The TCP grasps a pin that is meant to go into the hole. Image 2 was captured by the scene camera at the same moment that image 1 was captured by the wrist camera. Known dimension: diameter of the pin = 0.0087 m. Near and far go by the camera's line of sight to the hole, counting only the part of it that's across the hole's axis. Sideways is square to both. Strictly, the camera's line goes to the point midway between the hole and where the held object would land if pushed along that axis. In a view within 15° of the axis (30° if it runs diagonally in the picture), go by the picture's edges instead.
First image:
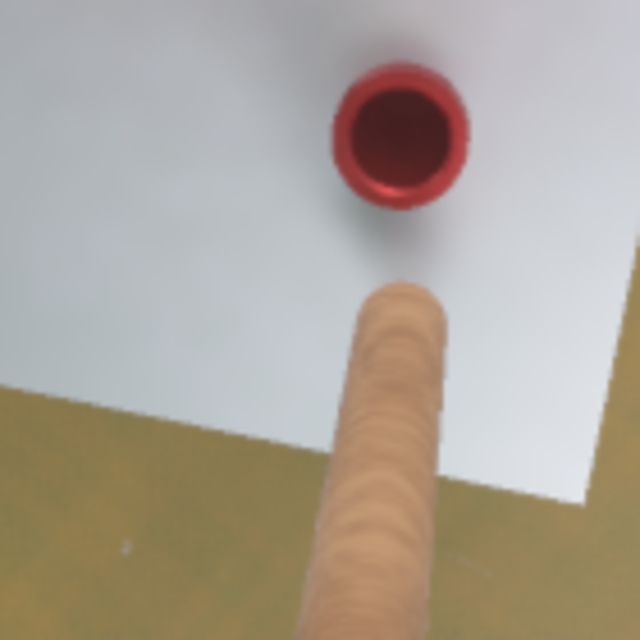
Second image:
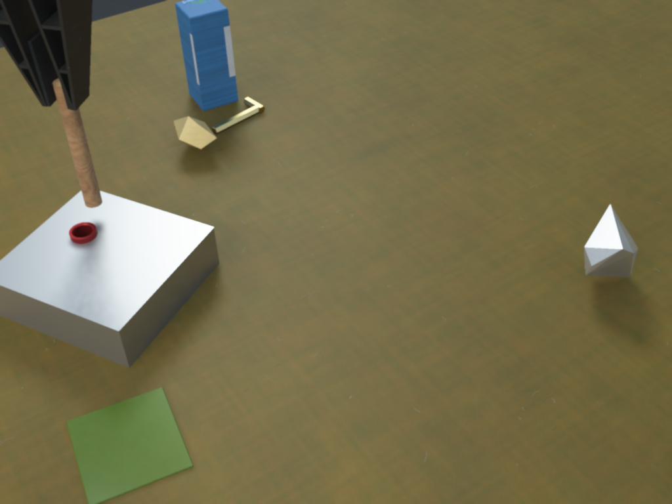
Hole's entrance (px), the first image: (399, 140)
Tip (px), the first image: (401, 327)
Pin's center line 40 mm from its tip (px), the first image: (366, 596)
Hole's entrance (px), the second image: (82, 230)
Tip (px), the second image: (93, 202)
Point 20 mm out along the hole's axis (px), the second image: (73, 199)
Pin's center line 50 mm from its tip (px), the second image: (71, 117)
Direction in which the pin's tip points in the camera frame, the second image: [0.01, 0.76, 0.65]
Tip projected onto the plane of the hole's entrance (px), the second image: (96, 211)
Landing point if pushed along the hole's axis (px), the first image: (405, 302)
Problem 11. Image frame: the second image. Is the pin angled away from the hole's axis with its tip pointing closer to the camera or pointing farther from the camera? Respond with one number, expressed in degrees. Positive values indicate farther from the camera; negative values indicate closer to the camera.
-1.0
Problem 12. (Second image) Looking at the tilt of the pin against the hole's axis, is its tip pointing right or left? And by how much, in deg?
Left, 0.8°
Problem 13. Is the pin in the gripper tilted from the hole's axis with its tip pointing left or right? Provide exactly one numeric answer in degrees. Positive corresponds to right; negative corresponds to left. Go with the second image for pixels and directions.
-0.8
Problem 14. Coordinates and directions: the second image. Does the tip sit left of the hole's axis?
No
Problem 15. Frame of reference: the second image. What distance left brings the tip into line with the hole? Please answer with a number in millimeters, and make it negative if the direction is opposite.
9
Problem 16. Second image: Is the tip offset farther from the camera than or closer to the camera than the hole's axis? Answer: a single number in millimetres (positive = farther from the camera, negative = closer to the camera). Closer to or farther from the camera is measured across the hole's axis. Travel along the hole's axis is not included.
13
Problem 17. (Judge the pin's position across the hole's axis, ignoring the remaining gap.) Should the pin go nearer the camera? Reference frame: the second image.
Yes
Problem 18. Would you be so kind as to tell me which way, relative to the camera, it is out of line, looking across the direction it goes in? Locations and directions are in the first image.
Away from the camera
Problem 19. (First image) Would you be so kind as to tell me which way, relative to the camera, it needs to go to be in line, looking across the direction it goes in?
Toward the camera
